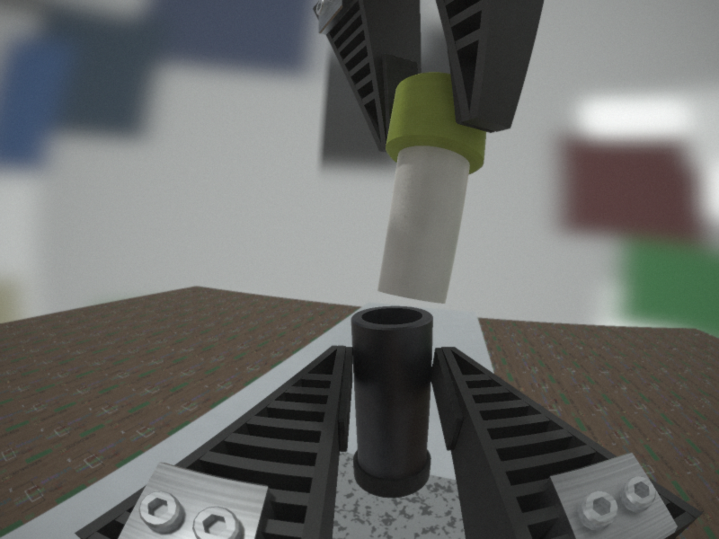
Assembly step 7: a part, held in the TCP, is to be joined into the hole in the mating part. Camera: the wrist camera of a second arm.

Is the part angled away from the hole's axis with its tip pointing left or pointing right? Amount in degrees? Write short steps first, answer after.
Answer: Tip at (411, 296)
30 mm back along its center line: (434, 155)
If it were straight, that would be at (406, 145)
The difference has a component of 29.3 px right
At about 4.88 px/mm, that's 29.3 / 4.88 = 6.0 mm
Its tail end leans asin(6.0 / 30) = 12° that way, so its tip points left
Answer: Left, 12°
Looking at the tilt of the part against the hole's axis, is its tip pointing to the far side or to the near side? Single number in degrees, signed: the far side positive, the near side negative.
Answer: -9
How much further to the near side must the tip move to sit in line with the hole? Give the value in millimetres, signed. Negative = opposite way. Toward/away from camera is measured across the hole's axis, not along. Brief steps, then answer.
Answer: Tip at (411, 296), hole at (392, 315)
Gap along the axis ≈ 8.1 mm
Pushed straight in, it lands at (411, 335)
Its miss has a component of 19.5 px to the near side
Scale that way ≈ 1.31 px/mm
Offset = 19.5 / 1.31 = 14.9 mm
Answer: -14.9
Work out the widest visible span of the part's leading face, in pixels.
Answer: 69 px
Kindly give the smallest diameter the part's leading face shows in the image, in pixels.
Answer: 4 px
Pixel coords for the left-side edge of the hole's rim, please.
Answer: (361, 315)
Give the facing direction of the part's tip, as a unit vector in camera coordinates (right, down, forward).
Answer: [-0.18, 0.98, 0.00]
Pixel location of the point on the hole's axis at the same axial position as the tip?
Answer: (391, 283)
